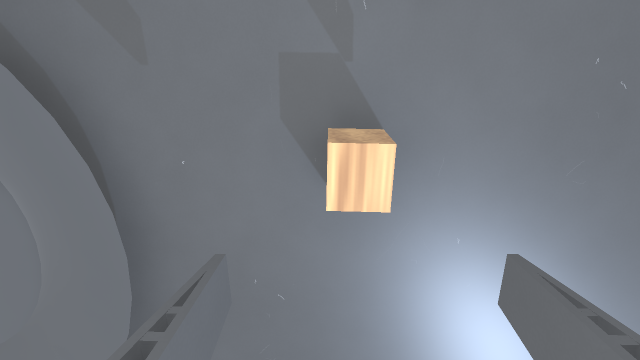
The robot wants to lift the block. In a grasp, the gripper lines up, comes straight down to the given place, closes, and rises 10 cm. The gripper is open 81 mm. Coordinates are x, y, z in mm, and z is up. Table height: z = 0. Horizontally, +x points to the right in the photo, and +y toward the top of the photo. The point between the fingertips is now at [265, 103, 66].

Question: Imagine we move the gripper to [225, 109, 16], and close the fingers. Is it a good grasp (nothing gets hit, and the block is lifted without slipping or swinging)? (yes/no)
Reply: no

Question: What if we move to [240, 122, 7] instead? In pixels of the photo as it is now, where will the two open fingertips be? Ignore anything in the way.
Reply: [210, 164] and [389, 162]

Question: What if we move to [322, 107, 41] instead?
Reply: [403, 230] and [630, 229]
